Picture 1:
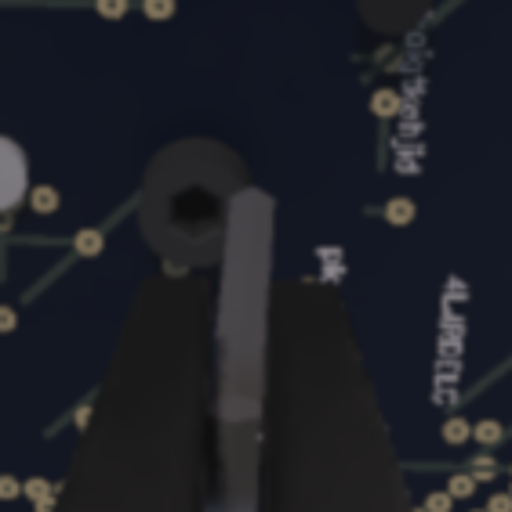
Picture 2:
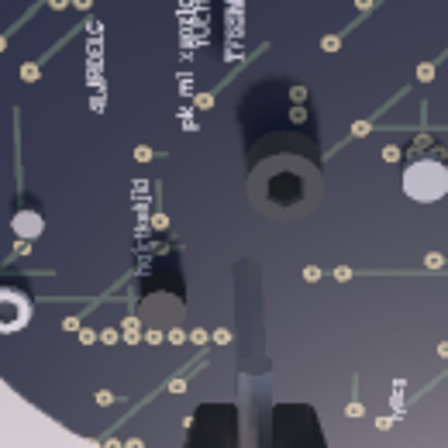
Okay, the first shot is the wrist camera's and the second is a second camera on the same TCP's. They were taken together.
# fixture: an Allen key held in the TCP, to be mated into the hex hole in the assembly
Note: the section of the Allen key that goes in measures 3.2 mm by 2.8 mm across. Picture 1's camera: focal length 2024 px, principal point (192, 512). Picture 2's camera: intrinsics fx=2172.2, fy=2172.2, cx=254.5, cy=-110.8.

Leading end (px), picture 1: (252, 208)
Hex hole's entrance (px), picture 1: (195, 214)
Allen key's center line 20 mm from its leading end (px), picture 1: (241, 335)
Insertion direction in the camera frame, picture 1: [0.03, -0.49, 0.87]
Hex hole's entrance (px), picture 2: (285, 188)
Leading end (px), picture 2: (247, 269)
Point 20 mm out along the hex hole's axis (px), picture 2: (287, 298)
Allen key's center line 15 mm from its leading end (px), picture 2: (250, 357)
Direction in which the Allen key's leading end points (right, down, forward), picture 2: [-0.03, -0.39, 0.92]
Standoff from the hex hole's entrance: 9.0 mm
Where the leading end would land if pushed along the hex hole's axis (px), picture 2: (247, 221)
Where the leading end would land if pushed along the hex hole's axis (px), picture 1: (252, 162)
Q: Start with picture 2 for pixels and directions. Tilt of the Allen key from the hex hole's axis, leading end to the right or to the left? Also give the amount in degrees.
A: 1.5 degrees left
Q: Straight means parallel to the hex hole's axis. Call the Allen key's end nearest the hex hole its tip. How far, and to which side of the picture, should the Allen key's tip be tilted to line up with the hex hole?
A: 1.5° to the right
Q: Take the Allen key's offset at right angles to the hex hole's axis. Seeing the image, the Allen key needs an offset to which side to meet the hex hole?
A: The right
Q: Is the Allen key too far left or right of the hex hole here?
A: left
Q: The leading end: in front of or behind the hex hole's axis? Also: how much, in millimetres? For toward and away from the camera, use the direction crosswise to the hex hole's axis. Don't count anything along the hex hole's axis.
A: 4.0 mm behind
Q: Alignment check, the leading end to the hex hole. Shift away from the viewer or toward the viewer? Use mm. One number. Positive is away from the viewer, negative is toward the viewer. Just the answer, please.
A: -4.0
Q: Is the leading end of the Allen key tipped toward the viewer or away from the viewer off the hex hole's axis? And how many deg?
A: 0.6 degrees away
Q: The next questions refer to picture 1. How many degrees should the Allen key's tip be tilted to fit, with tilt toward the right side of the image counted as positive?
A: -1.5°
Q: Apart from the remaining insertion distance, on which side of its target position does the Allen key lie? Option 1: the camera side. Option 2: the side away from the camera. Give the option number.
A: 1
